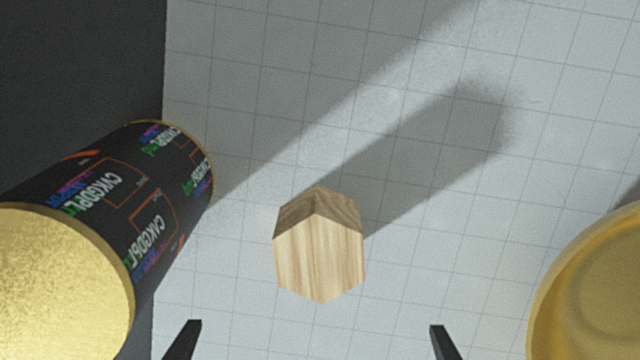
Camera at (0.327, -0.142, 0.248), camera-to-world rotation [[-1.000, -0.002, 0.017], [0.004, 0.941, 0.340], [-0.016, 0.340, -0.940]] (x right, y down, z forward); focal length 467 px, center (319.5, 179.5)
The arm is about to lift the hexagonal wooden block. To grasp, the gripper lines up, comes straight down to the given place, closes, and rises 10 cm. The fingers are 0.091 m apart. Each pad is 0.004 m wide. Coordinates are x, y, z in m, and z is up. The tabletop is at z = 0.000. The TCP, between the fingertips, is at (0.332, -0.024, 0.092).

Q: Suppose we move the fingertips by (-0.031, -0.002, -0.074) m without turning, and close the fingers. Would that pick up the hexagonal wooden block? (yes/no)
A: no
